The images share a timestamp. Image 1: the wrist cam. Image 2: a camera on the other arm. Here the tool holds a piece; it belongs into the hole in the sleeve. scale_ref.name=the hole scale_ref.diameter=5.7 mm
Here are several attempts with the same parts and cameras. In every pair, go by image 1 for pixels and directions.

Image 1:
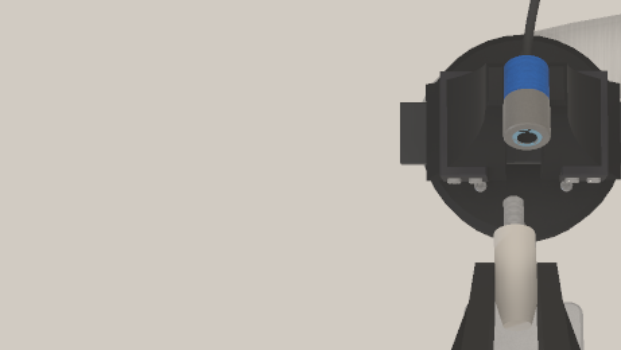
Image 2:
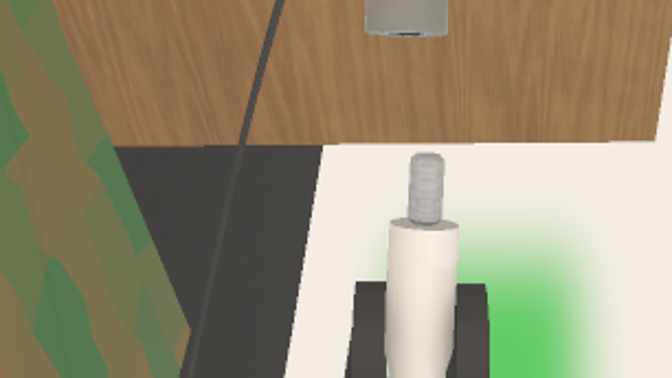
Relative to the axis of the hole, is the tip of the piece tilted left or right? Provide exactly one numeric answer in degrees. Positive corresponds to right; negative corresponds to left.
-1
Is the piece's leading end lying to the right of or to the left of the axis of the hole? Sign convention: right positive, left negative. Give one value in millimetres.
-4
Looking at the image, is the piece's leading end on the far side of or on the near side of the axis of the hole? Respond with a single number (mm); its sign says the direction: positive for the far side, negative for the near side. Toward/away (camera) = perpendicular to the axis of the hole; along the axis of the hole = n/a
1
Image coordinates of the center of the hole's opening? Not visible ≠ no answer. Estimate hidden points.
[527, 137]
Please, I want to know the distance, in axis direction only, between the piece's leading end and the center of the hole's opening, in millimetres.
19

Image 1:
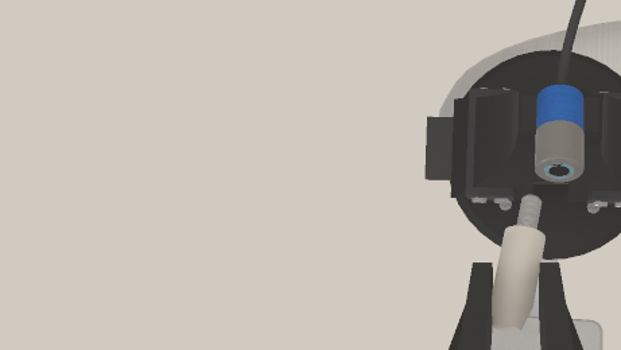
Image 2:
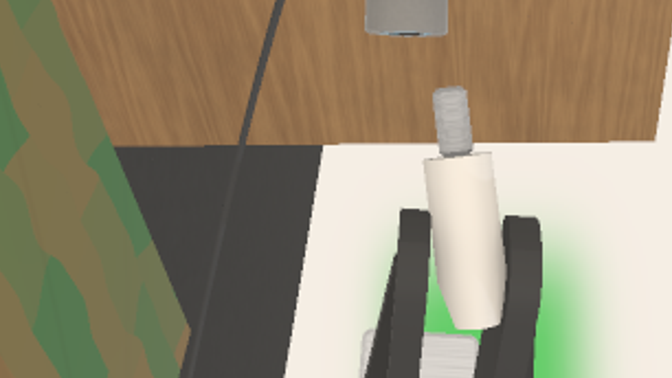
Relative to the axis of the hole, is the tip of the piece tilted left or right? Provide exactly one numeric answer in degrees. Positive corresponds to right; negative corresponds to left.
8
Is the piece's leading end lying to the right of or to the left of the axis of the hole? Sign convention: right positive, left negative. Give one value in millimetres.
-7
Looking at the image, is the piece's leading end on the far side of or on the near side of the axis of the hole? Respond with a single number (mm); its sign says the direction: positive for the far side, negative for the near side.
0
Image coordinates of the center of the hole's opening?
[559, 171]
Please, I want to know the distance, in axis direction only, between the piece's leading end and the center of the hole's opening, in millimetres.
9

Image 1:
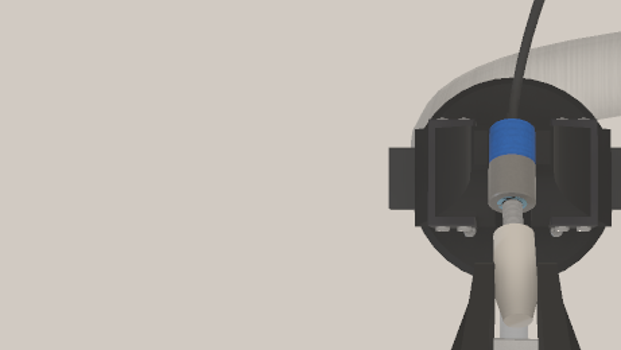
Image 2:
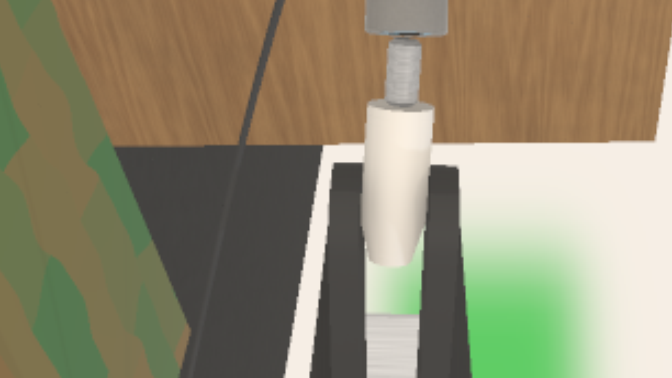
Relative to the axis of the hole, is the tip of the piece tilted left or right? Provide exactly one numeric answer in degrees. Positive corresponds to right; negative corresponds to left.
-2
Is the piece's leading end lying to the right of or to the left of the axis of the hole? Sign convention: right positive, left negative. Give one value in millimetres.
0
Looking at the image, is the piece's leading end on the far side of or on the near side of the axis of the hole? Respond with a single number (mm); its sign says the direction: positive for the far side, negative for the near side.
-2
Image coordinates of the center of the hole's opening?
[512, 203]
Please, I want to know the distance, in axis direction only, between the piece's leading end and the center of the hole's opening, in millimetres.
1

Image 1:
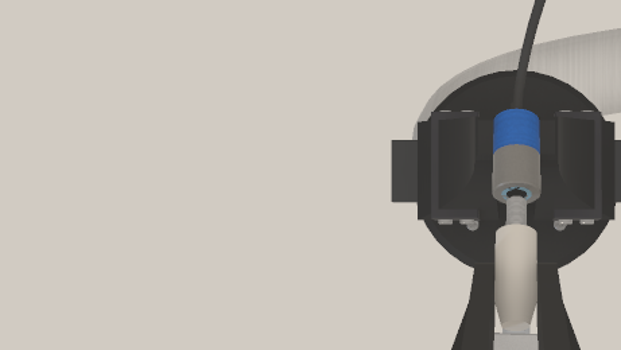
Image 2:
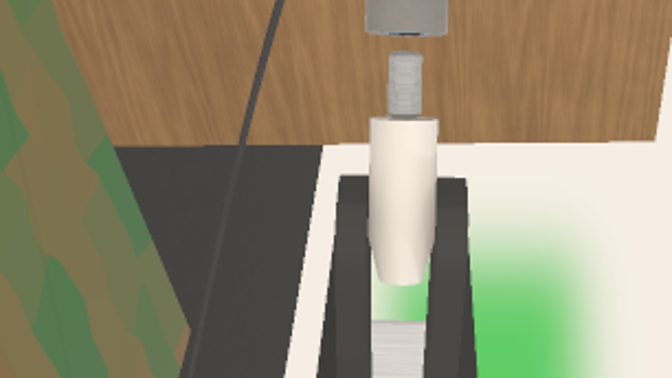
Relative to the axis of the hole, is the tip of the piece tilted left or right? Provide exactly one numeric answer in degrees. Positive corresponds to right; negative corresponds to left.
0
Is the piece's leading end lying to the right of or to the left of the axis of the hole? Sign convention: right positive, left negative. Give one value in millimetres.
0
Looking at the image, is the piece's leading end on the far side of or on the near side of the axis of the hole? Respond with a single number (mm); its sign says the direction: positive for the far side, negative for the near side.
-2
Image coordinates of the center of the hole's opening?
[516, 194]
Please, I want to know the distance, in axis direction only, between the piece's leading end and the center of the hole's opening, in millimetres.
3

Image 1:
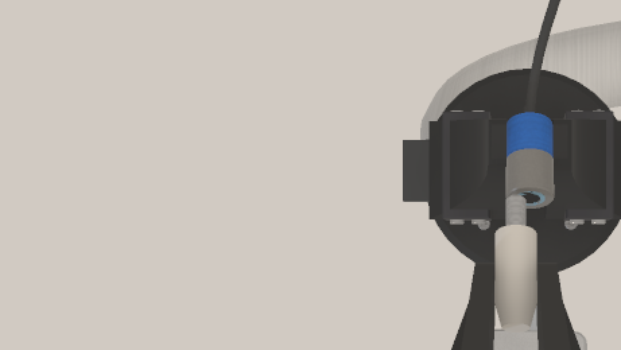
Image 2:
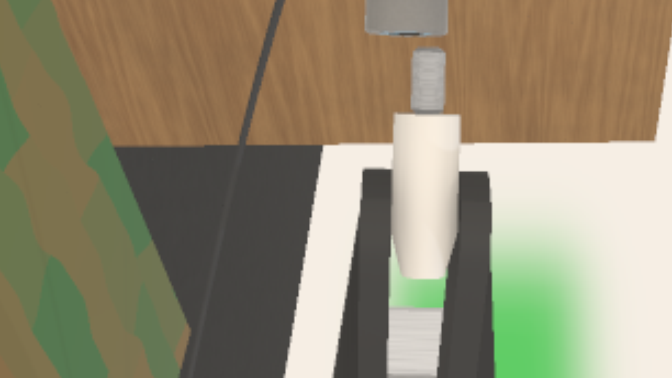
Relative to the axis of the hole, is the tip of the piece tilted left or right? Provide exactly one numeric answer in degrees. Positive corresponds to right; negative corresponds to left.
0
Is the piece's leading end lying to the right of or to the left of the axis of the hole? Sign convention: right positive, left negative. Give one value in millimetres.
-4
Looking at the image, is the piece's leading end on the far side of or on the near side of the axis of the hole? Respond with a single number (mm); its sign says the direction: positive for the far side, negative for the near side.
-4
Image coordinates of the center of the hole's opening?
[530, 198]
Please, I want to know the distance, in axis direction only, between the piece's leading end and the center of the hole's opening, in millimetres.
2

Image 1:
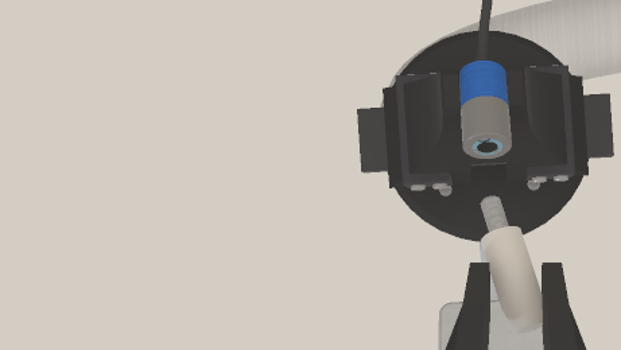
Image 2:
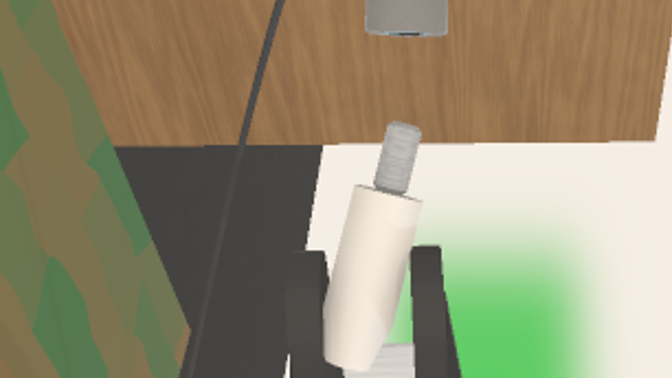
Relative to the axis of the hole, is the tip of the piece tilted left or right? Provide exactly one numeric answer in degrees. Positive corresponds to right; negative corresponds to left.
-12
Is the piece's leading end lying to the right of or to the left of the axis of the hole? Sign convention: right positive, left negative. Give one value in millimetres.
0
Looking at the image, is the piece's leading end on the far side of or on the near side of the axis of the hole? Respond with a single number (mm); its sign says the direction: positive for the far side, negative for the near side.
3
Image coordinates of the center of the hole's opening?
[487, 147]
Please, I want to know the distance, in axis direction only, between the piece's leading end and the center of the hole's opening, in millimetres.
14
